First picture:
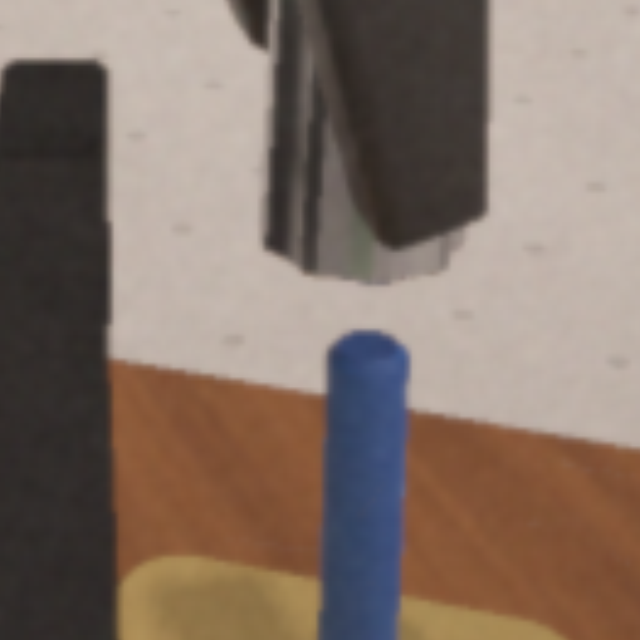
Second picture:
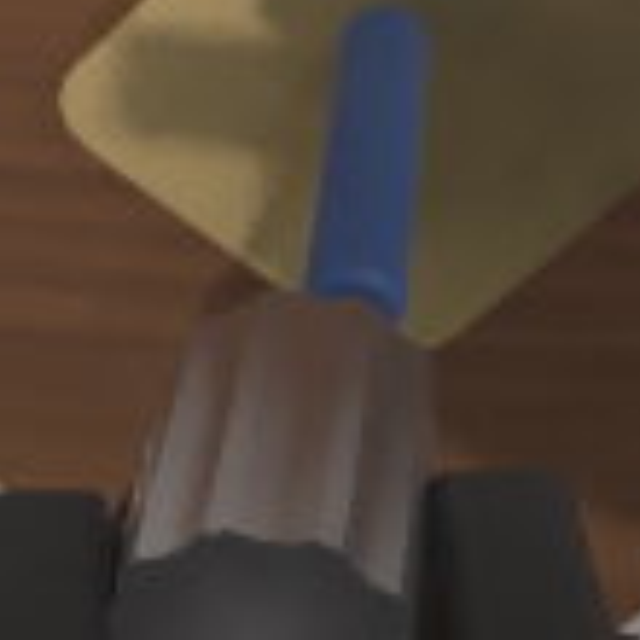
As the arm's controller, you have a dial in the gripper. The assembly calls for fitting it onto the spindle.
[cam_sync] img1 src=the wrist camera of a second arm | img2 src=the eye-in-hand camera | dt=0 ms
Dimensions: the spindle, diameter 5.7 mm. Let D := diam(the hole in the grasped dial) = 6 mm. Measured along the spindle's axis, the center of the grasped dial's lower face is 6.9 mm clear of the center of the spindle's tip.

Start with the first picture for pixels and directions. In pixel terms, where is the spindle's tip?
(368, 344)
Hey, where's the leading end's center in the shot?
(359, 239)
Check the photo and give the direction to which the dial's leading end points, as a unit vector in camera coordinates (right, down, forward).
[-0.04, 0.95, 0.32]
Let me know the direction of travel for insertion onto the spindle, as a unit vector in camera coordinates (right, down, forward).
[0.00, 0.94, 0.35]
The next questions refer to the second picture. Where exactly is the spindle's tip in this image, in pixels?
(352, 313)
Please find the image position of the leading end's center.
(303, 391)
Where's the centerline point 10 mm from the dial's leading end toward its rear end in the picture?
(279, 515)
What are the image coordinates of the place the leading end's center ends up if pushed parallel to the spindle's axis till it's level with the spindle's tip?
(315, 310)
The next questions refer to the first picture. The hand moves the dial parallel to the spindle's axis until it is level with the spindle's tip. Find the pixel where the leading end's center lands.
(356, 330)
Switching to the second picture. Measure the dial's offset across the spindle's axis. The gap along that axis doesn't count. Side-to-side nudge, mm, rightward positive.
2.0 mm
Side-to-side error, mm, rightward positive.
-2.0 mm
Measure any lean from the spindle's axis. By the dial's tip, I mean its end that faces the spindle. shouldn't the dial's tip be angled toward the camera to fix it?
yes
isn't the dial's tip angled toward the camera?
no
